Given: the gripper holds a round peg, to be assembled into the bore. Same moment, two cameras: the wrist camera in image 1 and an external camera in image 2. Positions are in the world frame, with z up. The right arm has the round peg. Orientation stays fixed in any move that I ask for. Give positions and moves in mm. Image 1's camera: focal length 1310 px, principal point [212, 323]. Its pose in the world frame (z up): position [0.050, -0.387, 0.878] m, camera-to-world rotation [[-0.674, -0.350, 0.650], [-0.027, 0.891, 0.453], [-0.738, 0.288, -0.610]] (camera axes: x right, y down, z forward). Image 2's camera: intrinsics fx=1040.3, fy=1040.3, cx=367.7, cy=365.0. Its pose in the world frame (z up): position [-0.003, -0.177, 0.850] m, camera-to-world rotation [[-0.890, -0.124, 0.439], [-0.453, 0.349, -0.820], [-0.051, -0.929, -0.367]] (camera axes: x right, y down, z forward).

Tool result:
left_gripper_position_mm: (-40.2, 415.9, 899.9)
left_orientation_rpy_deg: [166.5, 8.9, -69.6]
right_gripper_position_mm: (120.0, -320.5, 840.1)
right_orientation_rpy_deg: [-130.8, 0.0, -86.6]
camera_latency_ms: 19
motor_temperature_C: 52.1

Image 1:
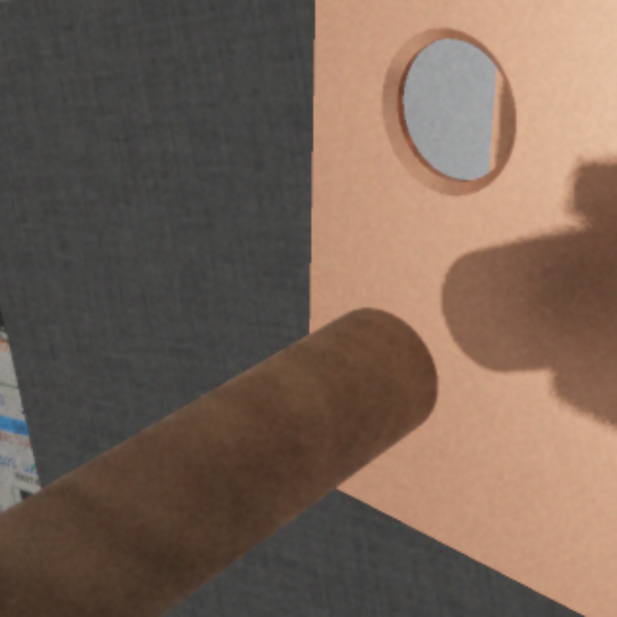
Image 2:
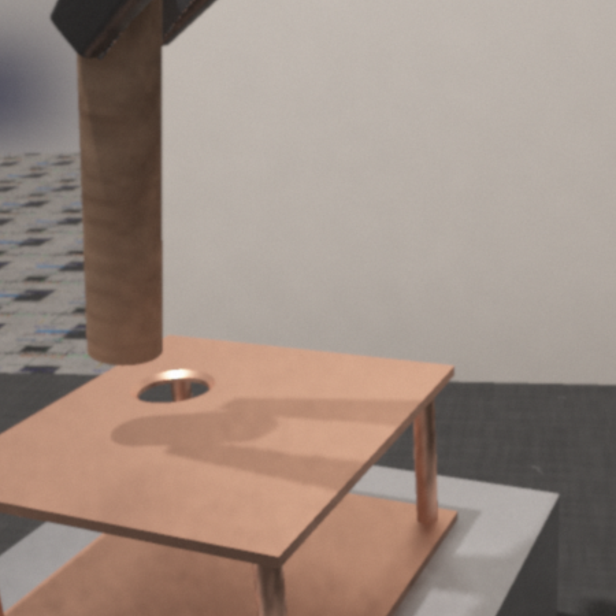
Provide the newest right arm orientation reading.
[-130.8, 0.0, -86.6]
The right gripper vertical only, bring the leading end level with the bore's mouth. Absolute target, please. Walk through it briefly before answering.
Now at (120.0, -320.5, 840.1)
Move by (0.0, 0.0, -17.7)
x: 120.0 + 0.0 = 120.0
y: -320.5 + 0.0 = -320.5
z: 840.1 - 17.7 = 822.4
Final answer: (120.0, -320.5, 822.4)
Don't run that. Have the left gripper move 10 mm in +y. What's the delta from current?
(0.0, 10.0, 0.0)
